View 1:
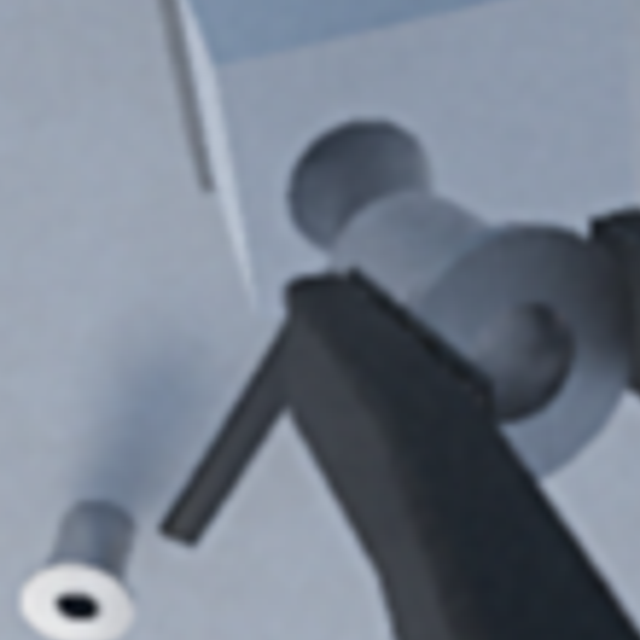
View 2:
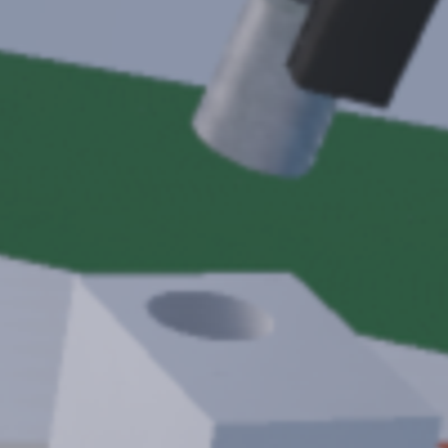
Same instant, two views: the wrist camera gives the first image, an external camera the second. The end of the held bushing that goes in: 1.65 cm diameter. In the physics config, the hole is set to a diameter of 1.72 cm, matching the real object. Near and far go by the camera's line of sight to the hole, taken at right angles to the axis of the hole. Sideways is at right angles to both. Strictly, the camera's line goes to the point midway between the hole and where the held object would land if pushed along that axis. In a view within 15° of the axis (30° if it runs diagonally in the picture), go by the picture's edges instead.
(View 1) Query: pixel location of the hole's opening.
(360, 189)
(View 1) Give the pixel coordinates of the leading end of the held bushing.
(405, 276)
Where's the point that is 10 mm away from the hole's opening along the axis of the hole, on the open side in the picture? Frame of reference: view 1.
(382, 230)
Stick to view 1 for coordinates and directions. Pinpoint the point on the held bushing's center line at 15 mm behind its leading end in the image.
(471, 326)
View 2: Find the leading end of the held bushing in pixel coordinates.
(252, 143)
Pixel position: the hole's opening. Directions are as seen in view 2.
(210, 315)
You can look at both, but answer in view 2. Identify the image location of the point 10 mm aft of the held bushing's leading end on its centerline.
(280, 77)
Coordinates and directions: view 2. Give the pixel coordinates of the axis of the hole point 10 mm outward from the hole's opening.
(221, 245)
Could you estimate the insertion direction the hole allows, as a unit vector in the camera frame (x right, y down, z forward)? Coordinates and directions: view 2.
[-0.17, 0.94, 0.30]
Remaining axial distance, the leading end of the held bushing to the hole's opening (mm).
24 mm
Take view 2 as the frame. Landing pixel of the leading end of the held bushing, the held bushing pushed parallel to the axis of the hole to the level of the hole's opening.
(224, 312)
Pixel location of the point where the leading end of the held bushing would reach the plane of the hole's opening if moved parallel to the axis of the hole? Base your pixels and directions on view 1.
(350, 172)
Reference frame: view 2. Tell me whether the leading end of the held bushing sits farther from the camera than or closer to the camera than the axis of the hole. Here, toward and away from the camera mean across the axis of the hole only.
farther
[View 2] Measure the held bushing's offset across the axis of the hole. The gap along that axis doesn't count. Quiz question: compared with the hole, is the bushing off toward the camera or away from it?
Away from it
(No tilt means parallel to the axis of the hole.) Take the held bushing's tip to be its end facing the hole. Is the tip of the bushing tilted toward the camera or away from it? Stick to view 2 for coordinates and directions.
away
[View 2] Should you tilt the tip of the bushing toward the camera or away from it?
toward
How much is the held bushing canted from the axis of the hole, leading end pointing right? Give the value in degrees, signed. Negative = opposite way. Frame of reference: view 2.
-13
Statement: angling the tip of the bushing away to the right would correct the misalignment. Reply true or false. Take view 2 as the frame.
true
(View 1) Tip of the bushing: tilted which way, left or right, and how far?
12° to the left
